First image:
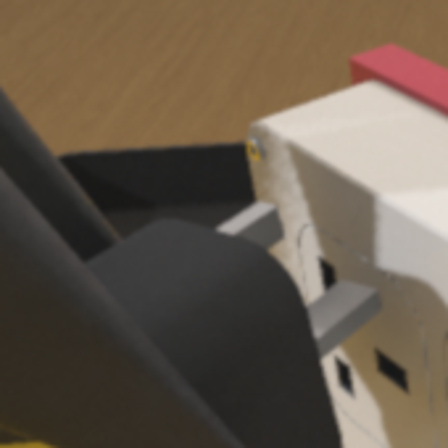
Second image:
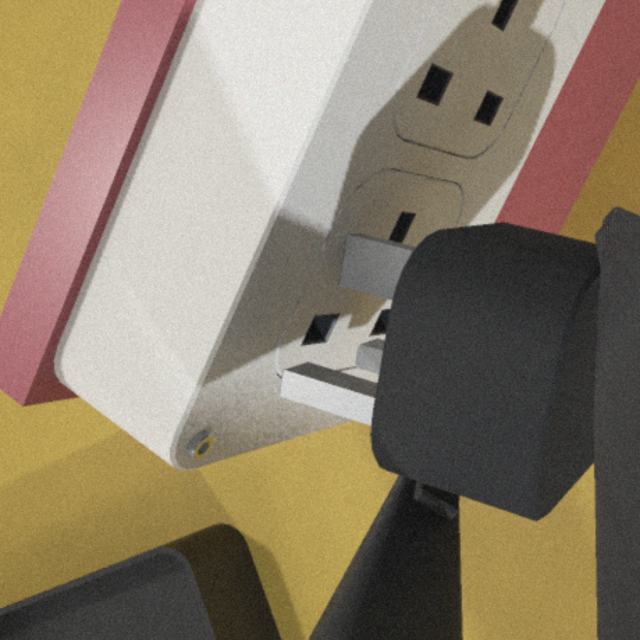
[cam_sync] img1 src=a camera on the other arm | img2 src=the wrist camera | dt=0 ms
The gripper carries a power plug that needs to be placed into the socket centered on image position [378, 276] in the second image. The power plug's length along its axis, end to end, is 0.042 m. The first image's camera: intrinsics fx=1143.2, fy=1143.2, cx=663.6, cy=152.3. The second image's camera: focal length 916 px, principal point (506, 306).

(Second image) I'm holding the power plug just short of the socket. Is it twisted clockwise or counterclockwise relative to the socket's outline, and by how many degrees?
Counterclockwise, 5 degrees.
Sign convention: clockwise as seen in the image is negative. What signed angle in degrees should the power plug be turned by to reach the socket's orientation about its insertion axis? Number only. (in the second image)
-5
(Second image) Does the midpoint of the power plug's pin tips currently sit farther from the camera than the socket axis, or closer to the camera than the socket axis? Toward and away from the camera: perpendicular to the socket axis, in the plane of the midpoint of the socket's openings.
closer
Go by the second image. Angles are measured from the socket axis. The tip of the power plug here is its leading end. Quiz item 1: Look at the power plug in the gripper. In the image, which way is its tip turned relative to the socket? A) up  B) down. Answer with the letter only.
B
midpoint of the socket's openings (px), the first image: (366, 352)
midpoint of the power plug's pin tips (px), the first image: (330, 283)
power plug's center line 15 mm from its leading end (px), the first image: (265, 332)
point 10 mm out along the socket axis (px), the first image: (317, 378)
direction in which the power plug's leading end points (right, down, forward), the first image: [0.47, -0.44, 0.76]
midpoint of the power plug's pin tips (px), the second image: (339, 305)
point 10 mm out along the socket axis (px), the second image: (425, 305)
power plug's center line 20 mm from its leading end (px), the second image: (456, 338)
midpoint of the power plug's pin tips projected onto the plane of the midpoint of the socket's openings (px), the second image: (324, 295)
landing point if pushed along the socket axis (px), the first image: (346, 276)
